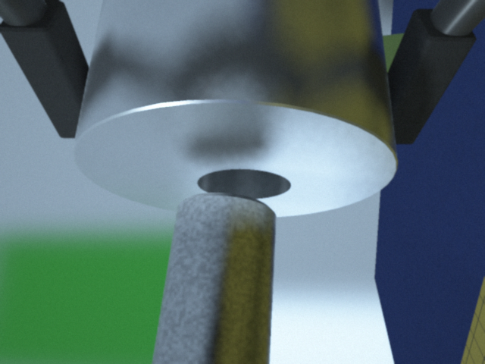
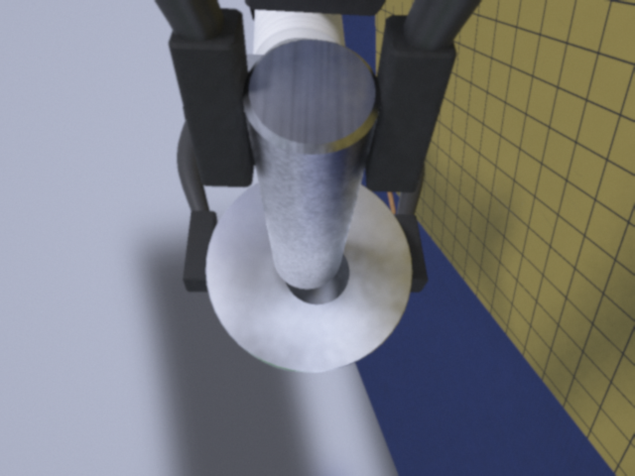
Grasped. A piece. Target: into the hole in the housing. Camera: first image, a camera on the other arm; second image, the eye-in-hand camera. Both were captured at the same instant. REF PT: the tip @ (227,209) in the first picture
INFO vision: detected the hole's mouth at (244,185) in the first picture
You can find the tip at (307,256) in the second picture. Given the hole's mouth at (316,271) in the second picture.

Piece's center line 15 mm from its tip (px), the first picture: (220,277)
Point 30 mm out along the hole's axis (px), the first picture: (240,320)
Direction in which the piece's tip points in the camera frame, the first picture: [0.08, -0.91, 0.40]
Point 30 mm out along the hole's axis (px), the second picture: (325,249)
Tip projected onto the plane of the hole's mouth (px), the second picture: (306,261)
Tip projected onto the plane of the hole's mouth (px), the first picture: (228,180)

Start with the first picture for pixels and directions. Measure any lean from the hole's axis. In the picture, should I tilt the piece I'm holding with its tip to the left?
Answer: Yes

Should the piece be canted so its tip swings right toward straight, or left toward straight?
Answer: Left

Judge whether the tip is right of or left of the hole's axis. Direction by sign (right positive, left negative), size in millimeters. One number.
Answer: -3.6

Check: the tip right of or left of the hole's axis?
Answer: Left

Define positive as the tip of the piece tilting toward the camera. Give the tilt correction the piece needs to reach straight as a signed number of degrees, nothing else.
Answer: 5

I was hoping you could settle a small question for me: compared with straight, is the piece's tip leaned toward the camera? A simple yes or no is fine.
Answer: No

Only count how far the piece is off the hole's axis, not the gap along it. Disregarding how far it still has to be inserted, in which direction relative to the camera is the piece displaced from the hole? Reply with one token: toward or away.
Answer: toward

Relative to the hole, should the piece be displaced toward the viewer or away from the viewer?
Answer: Away from the viewer
